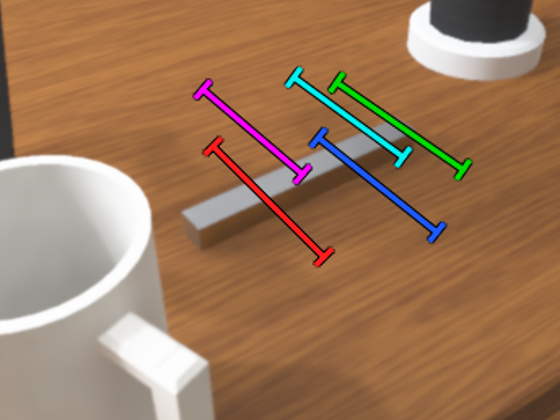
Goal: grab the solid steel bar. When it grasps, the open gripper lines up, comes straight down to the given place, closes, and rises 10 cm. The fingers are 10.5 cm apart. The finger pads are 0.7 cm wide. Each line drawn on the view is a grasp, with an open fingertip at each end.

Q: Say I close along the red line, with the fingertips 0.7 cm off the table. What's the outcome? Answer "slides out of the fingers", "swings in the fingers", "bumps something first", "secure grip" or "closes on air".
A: secure grip
